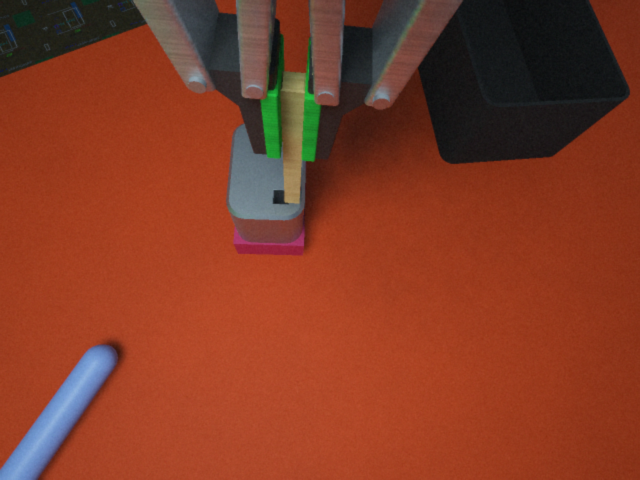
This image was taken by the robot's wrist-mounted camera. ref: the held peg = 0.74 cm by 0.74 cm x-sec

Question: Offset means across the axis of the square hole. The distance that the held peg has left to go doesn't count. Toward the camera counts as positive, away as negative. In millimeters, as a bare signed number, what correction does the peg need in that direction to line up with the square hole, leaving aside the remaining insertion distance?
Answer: -3

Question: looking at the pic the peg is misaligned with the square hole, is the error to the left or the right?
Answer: to the right

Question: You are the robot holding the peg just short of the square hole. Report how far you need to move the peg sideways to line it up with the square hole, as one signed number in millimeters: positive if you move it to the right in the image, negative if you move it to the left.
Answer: -6 mm

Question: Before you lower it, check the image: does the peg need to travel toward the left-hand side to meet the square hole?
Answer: Yes
